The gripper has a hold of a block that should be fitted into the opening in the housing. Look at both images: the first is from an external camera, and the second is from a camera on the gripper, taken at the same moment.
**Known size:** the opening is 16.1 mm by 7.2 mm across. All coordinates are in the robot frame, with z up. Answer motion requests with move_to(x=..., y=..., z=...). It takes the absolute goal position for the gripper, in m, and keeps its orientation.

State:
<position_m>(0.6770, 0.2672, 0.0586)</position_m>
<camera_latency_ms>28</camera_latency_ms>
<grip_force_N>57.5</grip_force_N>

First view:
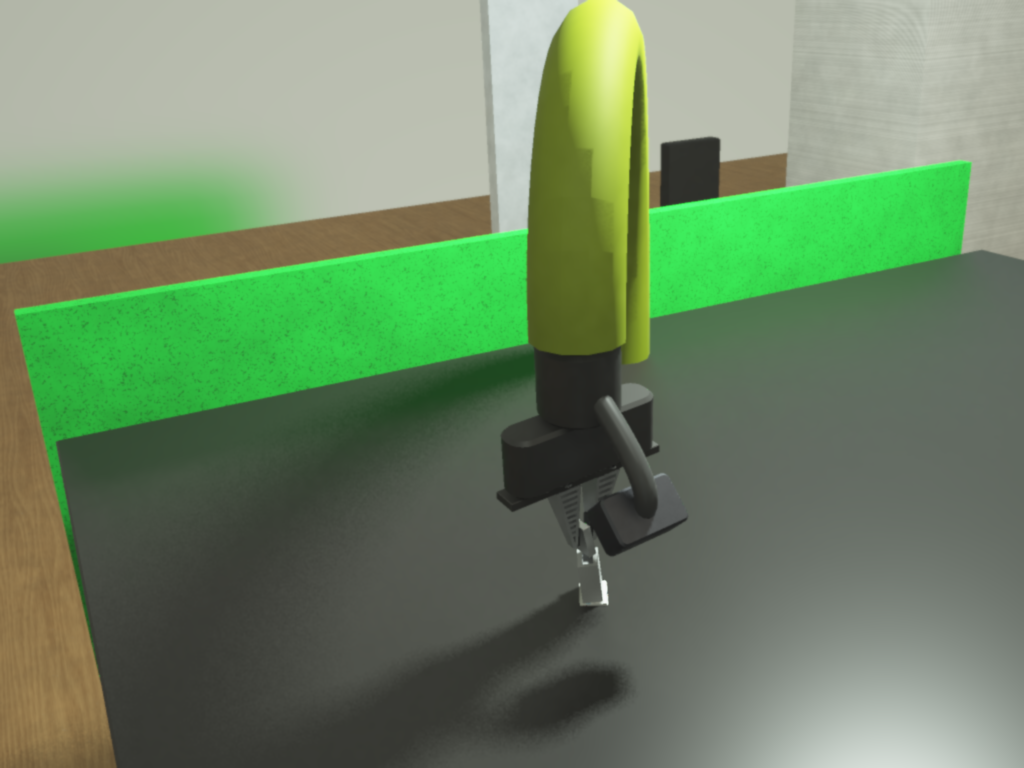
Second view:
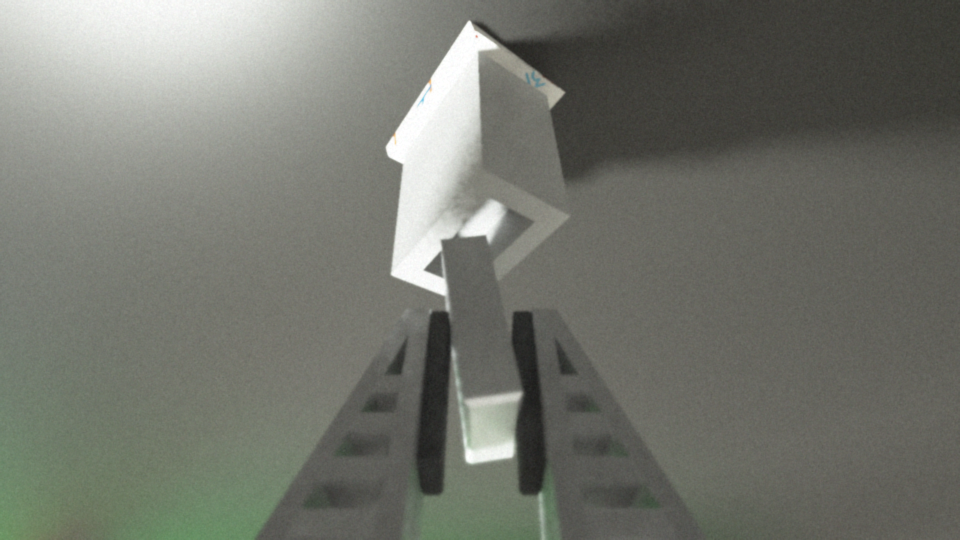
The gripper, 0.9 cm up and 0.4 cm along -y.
move_to(x=0.6770, y=0.2632, z=0.0676)
